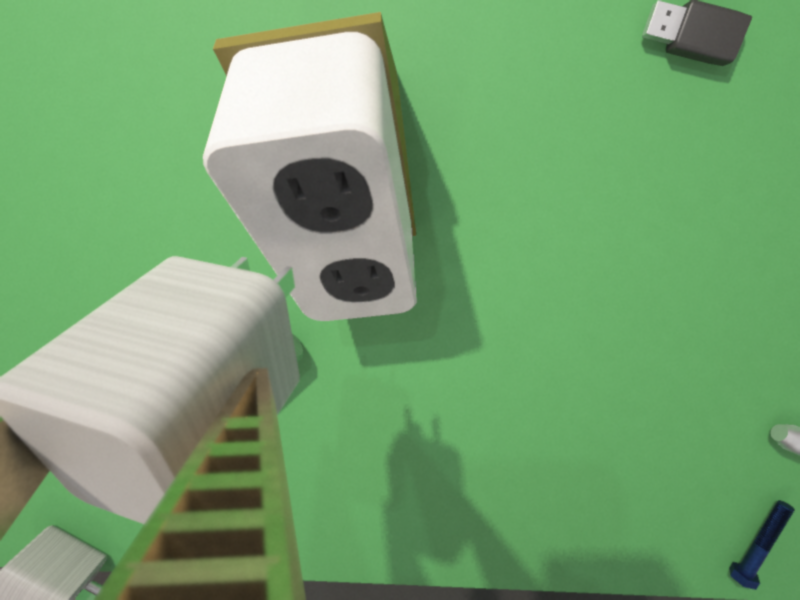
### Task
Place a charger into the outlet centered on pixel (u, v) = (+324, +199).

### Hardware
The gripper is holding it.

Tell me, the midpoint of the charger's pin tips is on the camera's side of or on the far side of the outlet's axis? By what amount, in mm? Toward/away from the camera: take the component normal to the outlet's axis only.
far side, 12 mm

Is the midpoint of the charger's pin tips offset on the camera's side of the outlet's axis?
no

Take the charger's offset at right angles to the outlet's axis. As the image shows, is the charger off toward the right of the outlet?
No

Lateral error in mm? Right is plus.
-11 mm

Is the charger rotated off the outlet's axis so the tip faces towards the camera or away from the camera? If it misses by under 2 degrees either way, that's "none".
away

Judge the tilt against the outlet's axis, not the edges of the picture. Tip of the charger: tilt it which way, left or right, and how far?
24° to the left

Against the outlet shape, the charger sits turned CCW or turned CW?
CW

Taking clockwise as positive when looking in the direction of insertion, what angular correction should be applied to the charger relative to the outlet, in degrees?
-7°
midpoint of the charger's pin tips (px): (272, 287)
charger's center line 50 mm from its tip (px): (125, 445)
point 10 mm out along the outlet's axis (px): (323, 227)
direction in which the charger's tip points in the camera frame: [0.28, -0.58, 0.76]
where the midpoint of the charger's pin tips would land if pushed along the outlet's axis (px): (281, 223)
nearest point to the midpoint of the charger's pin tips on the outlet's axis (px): (320, 265)
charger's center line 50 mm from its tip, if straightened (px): (244, 491)
